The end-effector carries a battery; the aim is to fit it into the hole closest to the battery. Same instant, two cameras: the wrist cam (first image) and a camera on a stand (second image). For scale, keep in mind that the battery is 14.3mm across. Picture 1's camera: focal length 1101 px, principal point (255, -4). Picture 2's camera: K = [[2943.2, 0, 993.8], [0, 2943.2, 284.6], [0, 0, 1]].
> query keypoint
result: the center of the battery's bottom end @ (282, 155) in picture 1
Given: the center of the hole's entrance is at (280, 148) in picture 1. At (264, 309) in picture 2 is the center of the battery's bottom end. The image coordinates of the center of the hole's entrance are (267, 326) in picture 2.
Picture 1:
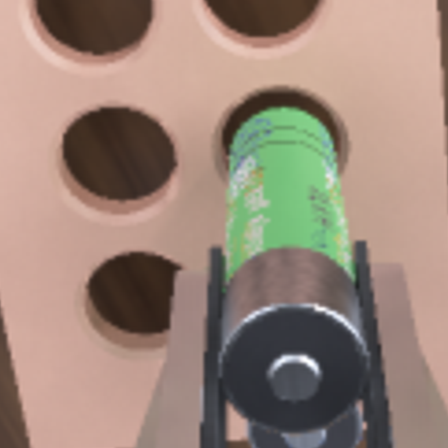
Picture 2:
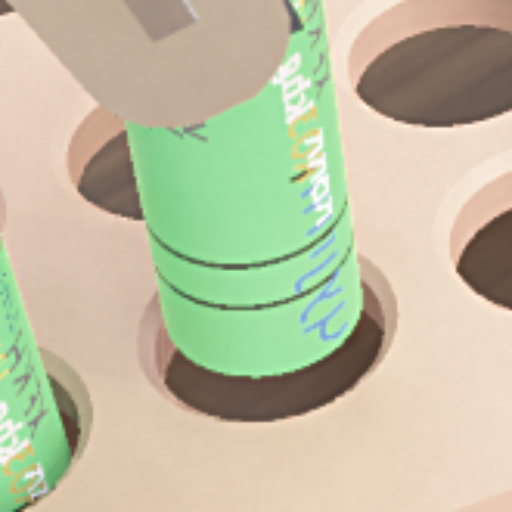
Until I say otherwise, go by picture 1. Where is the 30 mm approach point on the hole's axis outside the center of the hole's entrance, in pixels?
(284, 266)
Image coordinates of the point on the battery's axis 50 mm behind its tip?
(294, 372)
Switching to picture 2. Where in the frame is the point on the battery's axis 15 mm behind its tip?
(240, 161)
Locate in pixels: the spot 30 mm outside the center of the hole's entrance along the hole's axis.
(196, 22)
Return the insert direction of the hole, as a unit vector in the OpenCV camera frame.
[-0.02, 0.69, 0.72]
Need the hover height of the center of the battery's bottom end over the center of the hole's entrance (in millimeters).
2.1 mm
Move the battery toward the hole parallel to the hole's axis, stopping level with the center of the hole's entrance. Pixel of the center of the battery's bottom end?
(268, 328)
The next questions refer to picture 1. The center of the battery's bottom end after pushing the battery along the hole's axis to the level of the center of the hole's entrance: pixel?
(282, 148)
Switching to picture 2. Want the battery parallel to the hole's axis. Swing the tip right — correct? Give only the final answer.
Yes
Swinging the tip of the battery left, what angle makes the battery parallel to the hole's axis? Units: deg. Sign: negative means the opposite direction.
-2.7
